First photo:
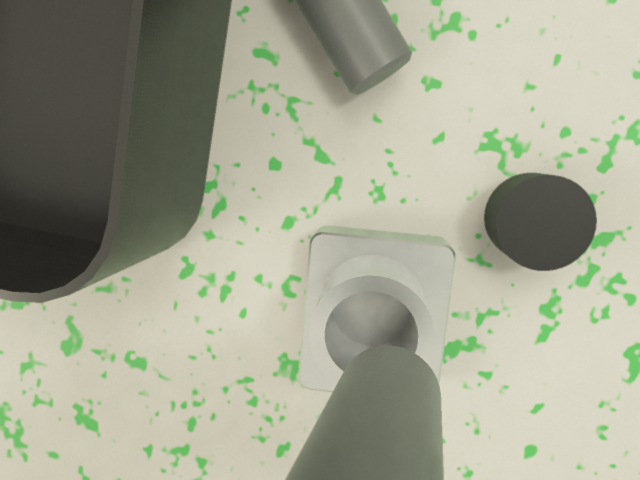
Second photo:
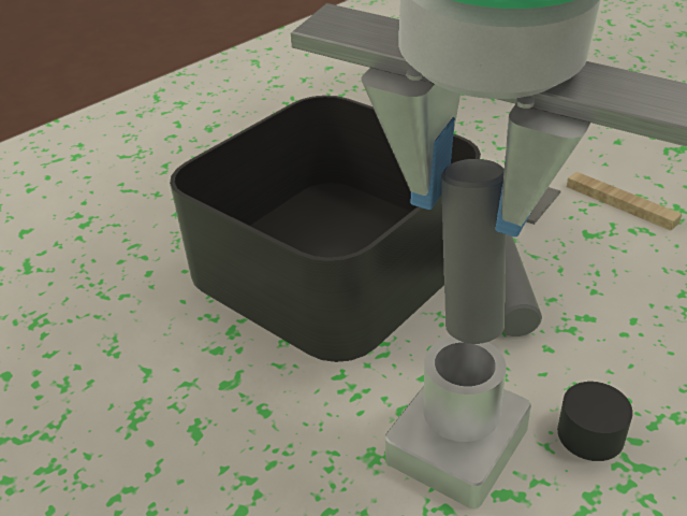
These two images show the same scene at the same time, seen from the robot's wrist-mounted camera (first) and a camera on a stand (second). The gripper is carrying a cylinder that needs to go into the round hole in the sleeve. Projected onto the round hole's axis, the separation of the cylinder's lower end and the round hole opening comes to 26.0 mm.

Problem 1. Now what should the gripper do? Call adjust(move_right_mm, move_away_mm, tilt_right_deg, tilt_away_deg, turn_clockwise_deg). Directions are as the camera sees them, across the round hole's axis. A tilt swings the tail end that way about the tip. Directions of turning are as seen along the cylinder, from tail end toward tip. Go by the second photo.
adjust(-2.9, 5.5, 4, -7, 0)
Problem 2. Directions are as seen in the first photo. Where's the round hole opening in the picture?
[371, 336]
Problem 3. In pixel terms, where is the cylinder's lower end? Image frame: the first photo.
[389, 393]
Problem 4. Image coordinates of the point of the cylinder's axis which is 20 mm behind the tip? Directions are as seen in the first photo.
[381, 428]
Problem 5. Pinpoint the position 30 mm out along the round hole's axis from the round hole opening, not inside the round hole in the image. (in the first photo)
[369, 381]
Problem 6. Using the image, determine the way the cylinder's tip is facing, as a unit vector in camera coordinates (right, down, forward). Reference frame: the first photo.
[0.20, -0.06, 0.98]
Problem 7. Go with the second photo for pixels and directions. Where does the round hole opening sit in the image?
[465, 363]
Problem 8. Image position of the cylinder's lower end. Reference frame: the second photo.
[474, 328]
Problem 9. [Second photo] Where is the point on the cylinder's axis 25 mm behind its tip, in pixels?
[474, 274]
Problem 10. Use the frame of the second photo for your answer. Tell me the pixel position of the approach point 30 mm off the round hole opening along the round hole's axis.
[468, 310]
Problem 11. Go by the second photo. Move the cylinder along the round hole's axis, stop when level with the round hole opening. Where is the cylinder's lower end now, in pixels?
[471, 374]
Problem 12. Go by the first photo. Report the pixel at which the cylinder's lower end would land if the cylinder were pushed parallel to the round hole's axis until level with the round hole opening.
[387, 352]
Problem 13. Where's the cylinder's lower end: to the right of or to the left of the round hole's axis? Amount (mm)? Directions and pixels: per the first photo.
4.4 mm right
